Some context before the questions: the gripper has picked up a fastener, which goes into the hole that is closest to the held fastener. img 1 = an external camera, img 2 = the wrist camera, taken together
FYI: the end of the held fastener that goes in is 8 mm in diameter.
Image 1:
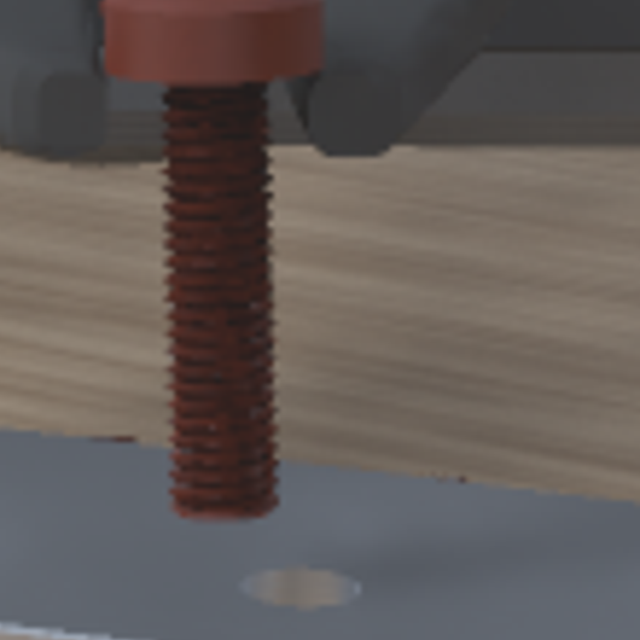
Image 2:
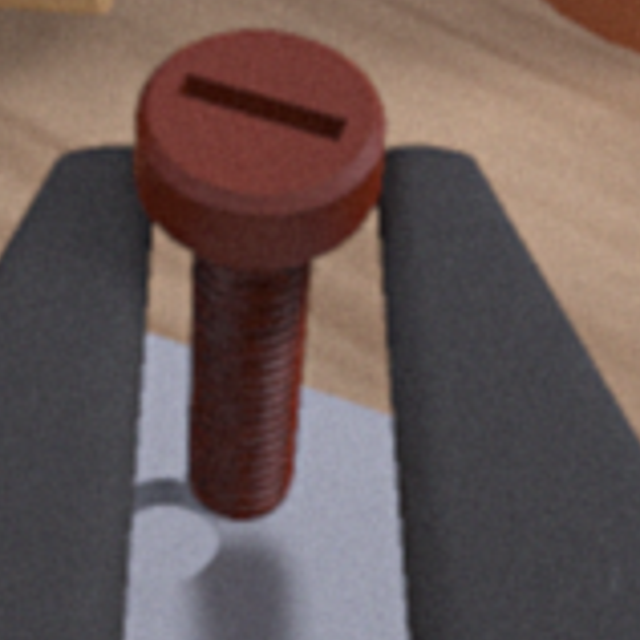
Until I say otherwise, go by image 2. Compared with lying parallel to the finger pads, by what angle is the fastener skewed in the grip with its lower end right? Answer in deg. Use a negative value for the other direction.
-2
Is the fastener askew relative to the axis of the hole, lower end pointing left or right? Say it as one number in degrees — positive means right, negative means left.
-2
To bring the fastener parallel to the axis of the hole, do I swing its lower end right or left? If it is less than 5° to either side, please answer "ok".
ok
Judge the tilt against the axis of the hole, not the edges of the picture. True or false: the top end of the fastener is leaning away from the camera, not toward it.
False
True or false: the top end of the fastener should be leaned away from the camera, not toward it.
True
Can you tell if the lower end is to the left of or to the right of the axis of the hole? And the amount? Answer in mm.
right, 6 mm
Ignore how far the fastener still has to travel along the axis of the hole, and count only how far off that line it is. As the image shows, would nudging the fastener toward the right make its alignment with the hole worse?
Yes
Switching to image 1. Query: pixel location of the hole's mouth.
(301,587)
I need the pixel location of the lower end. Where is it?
(224,508)
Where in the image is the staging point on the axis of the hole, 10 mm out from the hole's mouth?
(305,454)
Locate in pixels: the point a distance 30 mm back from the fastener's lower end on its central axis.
(215,89)
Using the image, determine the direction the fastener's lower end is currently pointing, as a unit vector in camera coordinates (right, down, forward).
[0.02, 0.94, 0.33]
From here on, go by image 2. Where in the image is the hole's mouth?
(162,529)
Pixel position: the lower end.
(240,475)
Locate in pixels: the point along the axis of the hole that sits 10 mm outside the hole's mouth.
(158,441)
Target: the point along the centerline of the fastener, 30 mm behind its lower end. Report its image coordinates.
(256,187)
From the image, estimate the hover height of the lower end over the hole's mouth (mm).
6 mm
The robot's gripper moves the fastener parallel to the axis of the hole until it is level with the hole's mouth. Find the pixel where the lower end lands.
(240,527)
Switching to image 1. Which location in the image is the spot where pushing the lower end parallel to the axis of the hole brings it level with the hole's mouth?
(222,588)
